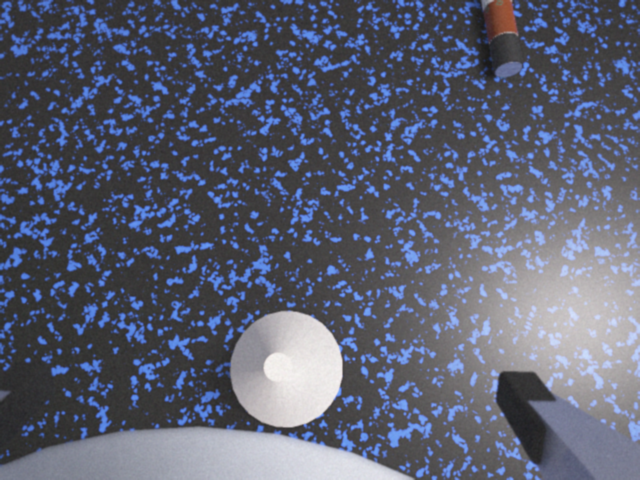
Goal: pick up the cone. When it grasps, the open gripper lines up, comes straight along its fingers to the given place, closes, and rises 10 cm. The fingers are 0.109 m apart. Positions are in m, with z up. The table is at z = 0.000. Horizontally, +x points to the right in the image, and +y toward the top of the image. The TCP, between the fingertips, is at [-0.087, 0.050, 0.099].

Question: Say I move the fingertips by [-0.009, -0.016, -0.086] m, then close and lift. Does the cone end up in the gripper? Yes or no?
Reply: No

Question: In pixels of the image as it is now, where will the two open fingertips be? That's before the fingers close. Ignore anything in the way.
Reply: [136, 414] and [403, 419]

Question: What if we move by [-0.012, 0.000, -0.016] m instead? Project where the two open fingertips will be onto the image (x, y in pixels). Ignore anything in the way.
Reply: [38, 377] and [431, 384]

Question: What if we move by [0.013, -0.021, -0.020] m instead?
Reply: [127, 456] and [523, 463]

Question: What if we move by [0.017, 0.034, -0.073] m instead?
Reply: [200, 287] and [466, 292]

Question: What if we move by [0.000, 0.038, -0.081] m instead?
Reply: [165, 281] and [420, 286]

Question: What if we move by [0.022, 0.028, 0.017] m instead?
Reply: [131, 252] and [609, 262]

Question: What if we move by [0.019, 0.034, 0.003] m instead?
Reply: [142, 240] and [562, 248]

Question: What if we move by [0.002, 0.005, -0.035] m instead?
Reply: [119, 361] and [461, 367]
